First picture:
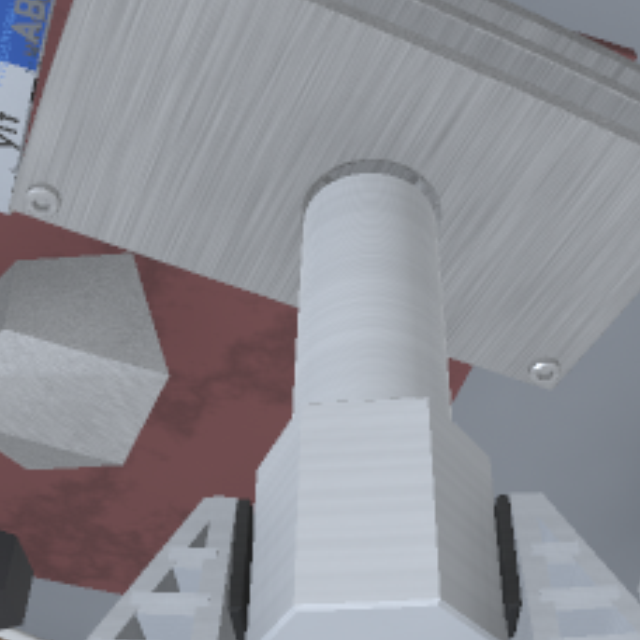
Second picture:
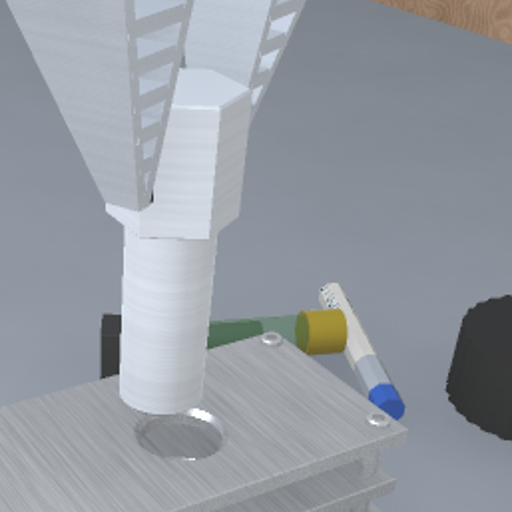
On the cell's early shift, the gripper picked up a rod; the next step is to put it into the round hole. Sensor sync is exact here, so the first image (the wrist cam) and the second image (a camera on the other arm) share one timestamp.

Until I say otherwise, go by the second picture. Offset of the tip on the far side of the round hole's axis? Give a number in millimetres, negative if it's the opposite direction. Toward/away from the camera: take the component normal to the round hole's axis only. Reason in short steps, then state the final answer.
The second picture: tip at (160, 398), round hole at (180, 432)
The first picture: tip at (369, 216), round hole at (371, 216)
Let g be the gap along the axis, d the offset away from the second picture's camera, and s the offset to the right in the second picture
s ≈ -5.7 mm
In the second picture it looks 8.3 mm out along the axis: 0.82 g + 0.57 d + 0.01 s = 8.3
In the first picture it looks -0.3 mm across the axis (right is positive): 0.86 d + 0.51 s = -0.3
Solving: g = 8.1 mm, d = 3.0 mm
Answer: 3.0

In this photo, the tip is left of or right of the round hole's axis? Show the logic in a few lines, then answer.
Tip at (160, 398), round hole at (180, 432)
Gap along the axis ≈ 8.1 mm
Pushed straight in, it lands at (158, 425)
Its miss has a component of 22.5 px left
Scale that way ≈ 3.96 px/mm
Offset = 22.5 / 3.96 = 5.7 mm
Answer: Left

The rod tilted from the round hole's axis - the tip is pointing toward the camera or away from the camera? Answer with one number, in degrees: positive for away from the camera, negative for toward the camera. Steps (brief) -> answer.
Tip at (160, 398)
50 mm back along its center line: (172, 203)
If it were straight, that would be at (169, 203)
The difference has a component of 0.8 px toward the camera
At about 1.79 px/mm, that's 0.8 / 1.79 = 0.4 mm
Its rear end leans asin(0.4 / 50) = 0° that way
Answer: 0

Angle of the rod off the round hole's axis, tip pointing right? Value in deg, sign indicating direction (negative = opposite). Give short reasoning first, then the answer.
Tip at (160, 398)
50 mm back along its center line: (172, 203)
If it were straight, that would be at (169, 203)
The difference has a component of 3.5 px right
At about 4.61 px/mm, that's 3.5 / 4.61 = 0.8 mm
Its rear end leans asin(0.8 / 50) = 1° that way, so its tip points left
Answer: -1
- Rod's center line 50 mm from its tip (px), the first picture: (373, 478)
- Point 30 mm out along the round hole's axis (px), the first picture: (373, 345)
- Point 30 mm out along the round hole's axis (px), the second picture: (187, 326)
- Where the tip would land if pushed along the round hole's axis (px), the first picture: (369, 185)

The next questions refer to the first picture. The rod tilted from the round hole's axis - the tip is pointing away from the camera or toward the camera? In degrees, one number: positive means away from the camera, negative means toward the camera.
-1
